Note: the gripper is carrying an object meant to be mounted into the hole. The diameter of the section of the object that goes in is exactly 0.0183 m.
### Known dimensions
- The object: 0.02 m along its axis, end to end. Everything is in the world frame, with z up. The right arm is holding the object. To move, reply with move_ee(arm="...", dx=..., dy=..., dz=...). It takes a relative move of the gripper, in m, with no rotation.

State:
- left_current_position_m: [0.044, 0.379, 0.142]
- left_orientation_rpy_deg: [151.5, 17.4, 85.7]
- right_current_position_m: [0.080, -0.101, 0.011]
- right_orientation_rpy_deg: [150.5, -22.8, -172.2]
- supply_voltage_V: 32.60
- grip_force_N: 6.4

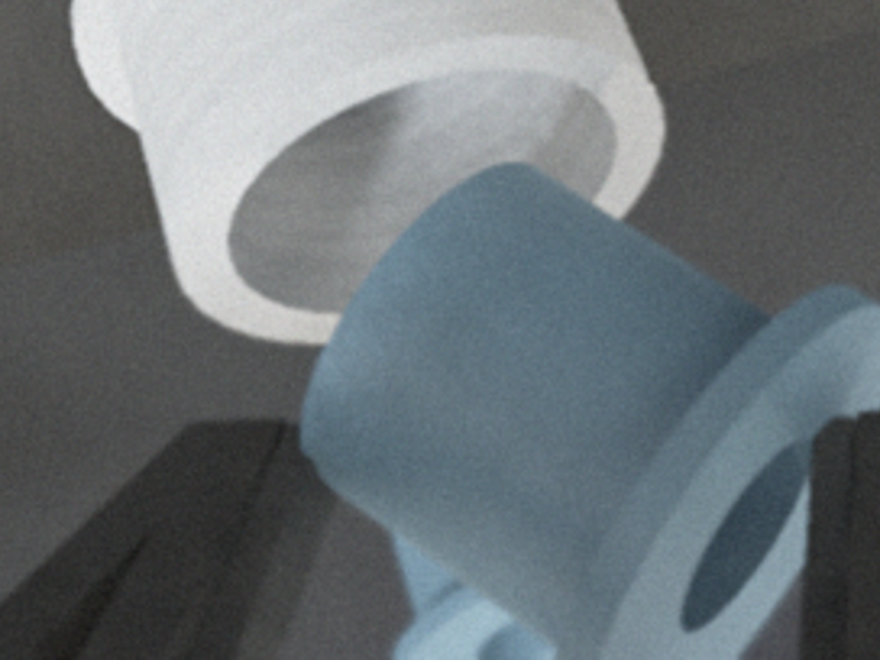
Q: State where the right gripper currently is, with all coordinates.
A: [0.080, -0.101, 0.011]

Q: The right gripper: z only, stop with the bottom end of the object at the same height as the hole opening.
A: move_ee(arm="right", dx=0.000, dy=0.000, dz=-0.006)
